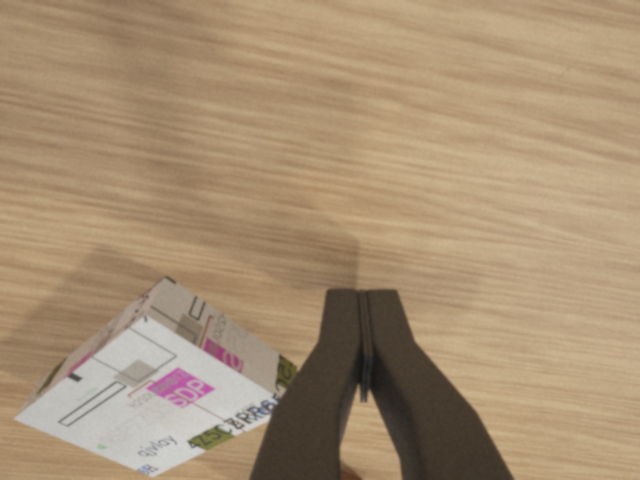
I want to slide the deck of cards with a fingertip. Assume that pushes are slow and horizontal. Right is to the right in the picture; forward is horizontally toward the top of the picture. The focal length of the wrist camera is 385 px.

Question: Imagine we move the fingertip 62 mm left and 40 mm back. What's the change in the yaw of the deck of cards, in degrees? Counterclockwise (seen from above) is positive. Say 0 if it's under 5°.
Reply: 0

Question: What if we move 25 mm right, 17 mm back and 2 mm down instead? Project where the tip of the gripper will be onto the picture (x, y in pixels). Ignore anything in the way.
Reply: (429, 346)
